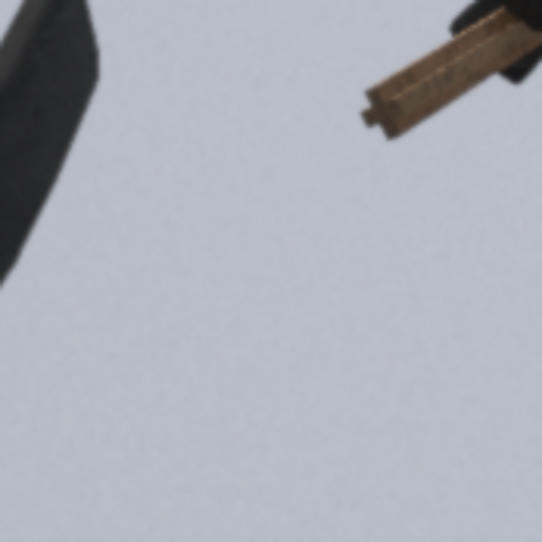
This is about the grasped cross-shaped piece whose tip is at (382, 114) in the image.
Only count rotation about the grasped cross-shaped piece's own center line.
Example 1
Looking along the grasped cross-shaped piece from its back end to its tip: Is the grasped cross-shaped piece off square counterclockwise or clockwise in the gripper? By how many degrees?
counterclockwise, 27°

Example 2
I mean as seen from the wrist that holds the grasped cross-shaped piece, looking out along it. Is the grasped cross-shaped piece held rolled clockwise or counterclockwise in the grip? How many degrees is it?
counterclockwise, 27°

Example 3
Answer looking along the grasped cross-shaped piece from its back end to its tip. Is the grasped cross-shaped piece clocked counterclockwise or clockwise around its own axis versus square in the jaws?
counterclockwise
